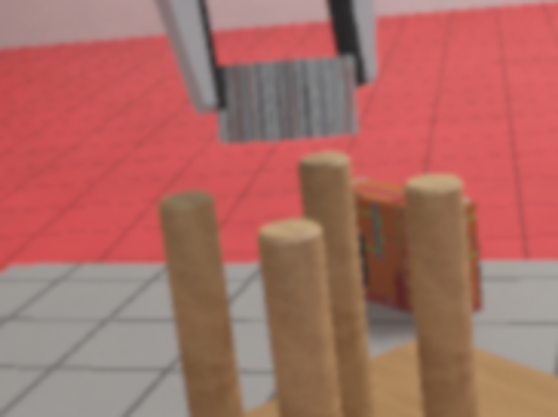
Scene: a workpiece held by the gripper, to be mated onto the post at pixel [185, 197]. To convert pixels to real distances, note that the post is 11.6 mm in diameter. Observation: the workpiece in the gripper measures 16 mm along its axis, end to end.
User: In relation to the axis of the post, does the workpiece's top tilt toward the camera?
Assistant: No
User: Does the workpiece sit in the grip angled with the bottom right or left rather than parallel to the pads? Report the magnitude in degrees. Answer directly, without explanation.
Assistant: Left, 5°
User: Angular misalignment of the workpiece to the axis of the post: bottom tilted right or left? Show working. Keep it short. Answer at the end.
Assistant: Bottom at (288, 137)
10 mm back along its center line: (285, 89)
If it were straight, that would be at (283, 90)
The difference has a component of 2.2 px right
At about 4.89 px/mm, that's 2.2 / 4.89 = 0.4 mm
Its top leans asin(0.4 / 10) = 2° that way, so its bottom points left
So: Left
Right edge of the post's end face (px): (209, 194)
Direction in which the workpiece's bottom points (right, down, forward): [0.07, 0.99, 0.11]
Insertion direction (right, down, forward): [0.10, 0.95, 0.28]
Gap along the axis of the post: 7.6 mm
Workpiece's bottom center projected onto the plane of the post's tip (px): (293, 173)
